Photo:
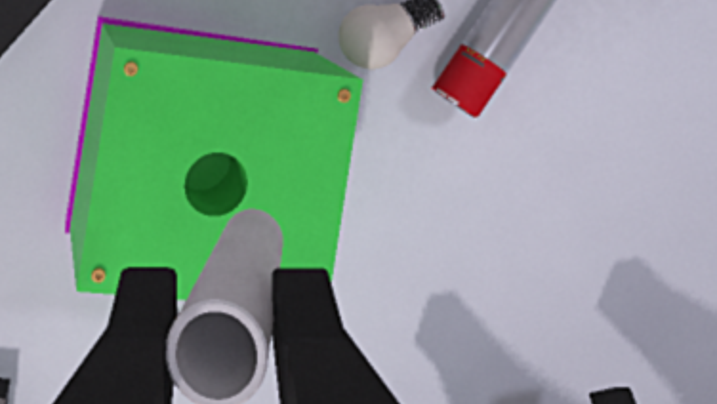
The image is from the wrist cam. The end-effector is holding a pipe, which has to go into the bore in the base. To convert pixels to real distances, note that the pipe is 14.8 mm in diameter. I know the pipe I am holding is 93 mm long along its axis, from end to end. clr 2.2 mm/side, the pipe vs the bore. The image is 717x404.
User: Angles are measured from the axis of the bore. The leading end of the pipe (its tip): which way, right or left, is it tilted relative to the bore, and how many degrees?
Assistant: Right, 17°

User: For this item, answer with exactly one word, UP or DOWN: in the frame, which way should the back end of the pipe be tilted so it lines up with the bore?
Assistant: DOWN

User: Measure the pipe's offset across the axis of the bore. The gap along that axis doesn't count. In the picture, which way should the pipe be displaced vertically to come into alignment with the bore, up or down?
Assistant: Down

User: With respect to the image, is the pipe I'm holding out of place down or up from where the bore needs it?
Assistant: up

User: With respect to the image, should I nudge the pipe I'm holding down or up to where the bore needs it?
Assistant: down
